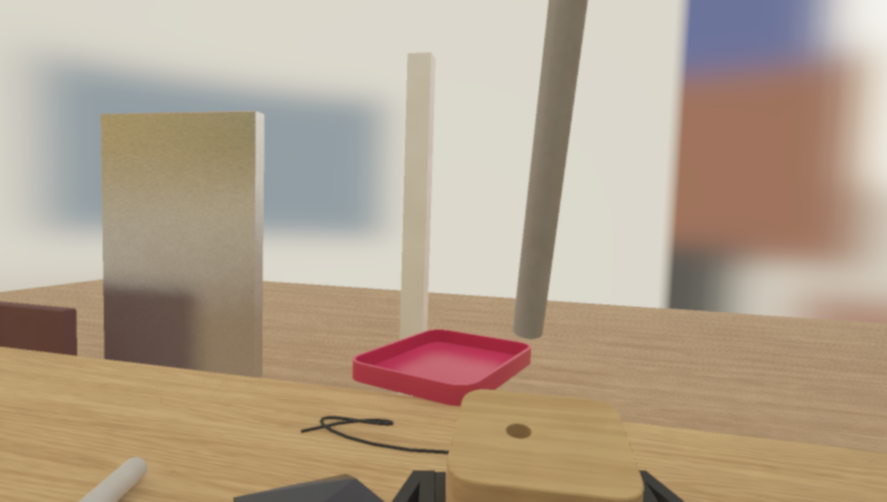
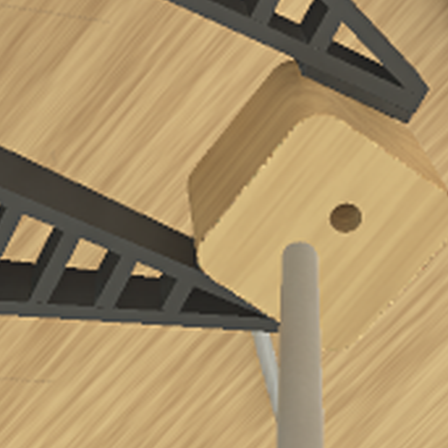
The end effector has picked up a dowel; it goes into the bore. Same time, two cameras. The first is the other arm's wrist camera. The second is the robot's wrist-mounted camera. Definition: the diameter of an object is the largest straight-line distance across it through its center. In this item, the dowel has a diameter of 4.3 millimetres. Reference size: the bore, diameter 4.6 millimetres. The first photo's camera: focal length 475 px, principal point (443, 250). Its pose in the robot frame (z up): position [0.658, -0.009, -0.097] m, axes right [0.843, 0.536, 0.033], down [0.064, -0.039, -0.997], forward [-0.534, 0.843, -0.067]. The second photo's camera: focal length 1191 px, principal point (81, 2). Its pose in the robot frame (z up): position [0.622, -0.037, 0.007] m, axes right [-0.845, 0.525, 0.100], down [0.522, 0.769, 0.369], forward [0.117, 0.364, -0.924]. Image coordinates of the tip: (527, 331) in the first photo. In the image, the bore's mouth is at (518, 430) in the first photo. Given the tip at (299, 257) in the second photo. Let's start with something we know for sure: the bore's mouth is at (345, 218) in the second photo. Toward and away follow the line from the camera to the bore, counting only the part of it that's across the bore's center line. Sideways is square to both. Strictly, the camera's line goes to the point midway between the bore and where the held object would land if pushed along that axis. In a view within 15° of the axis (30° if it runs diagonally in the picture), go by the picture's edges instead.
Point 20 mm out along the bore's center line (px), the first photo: (523, 324)
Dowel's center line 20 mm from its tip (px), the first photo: (544, 193)
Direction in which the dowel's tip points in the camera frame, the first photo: [-0.04, 0.93, 0.36]
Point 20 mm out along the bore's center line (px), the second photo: (376, 291)
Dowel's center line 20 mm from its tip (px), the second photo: (299, 345)
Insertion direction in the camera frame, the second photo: [0.02, -0.29, 0.96]
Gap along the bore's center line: 24 mm
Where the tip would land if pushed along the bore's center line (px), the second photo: (273, 174)
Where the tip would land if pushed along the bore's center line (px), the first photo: (520, 478)
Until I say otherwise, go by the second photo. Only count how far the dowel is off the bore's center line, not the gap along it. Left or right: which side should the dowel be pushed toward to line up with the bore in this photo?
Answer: right
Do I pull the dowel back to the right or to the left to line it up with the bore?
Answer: right
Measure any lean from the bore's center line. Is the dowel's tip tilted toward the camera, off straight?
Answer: No.
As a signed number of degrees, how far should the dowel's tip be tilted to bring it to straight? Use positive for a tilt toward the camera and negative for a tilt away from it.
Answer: +4.8°
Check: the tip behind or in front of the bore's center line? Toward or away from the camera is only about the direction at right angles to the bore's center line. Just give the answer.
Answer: In front
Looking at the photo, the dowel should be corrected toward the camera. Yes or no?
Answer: No
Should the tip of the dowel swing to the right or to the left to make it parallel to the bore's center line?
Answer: Left
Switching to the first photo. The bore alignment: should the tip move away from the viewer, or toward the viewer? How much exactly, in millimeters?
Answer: 12 mm away
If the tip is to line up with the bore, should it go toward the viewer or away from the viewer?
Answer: Away
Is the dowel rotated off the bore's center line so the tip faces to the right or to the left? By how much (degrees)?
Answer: 3.8° left
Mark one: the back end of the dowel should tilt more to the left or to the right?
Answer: left
